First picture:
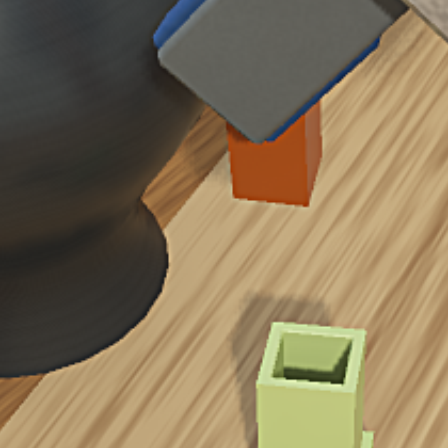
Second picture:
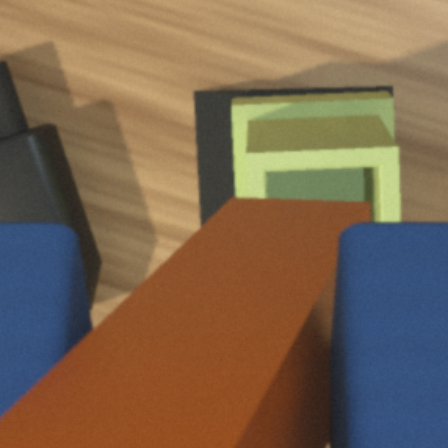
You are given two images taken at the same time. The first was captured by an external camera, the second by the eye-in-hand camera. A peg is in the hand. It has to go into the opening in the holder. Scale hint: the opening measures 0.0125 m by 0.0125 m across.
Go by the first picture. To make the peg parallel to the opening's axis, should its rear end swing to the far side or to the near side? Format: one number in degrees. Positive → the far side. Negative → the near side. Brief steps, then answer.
If it were straight, the peg would be seen about 57° from end-on
It's seen about 47° from end-on
Its rear end leans 57 - 47 = 10° to the near side, so its tip points to the far side
Answer: +10
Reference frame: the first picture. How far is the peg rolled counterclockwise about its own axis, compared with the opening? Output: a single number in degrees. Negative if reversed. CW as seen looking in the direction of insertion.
-3
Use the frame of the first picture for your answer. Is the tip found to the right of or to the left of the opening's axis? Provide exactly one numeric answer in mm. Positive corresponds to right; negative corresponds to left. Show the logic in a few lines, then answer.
Tip at (278, 176), opening at (312, 356)
Gap along the axis ≈ 39.1 mm
Pushed straight in, it lands at (281, 367)
Its miss has a component of 31.4 px left
Scale that way ≈ 5.77 px/mm
Offset = 31.4 / 5.77 = 5.4 mm
Answer: -5.4
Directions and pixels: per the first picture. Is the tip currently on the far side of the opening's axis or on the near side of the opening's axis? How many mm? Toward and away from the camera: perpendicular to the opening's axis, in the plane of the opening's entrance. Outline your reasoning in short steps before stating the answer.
The first picture: tip at (278, 176), opening at (312, 356)
The second picture: tip at (300, 267), opening at (324, 224)
Let g be the gap along the axis, d the offset away from the first picture's camera, and s the offset to the right in the first picture
s ≈ -5.4 mm
In the first picture it looks 27.7 mm out along the axis: 0.76 g + 0.65 d + 0.01 s = 27.7
In the second picture it looks -2.8 mm across the axis (right is positive): 1.0 d - 0.02 s = -2.8
Solving: g = 39.0 mm, d = -2.9 mm
Answer: near side, 2.9 mm
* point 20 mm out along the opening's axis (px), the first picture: (313, 264)
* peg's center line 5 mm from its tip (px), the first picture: (276, 152)
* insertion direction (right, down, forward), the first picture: [-0.03, 0.80, 0.60]
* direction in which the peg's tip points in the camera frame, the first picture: [0.00, 0.67, 0.74]
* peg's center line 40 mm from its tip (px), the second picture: (189, 438)
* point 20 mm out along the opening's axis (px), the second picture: (334, 267)
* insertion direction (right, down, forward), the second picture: [0.00, -0.17, 0.98]
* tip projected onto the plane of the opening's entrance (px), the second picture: (290, 182)
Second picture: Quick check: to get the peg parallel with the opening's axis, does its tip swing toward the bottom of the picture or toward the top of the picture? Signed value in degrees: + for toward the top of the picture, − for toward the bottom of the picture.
0
